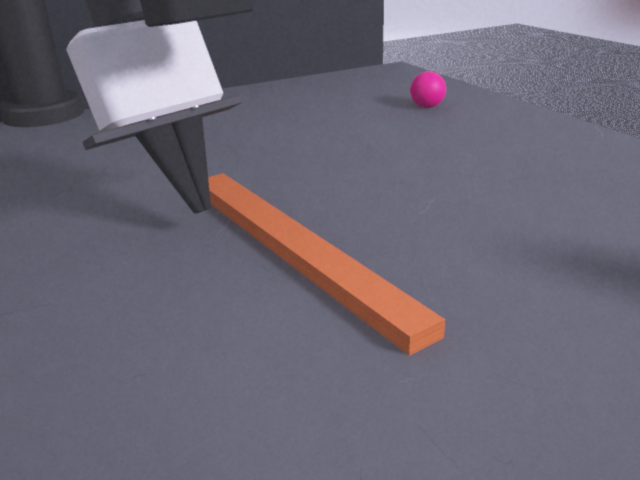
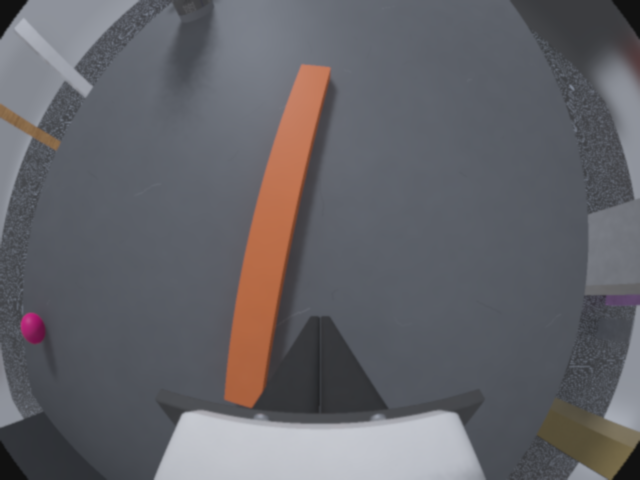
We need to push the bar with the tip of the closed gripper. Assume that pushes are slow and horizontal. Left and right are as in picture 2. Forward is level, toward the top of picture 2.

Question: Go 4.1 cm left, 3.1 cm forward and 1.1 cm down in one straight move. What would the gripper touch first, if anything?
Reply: The bar
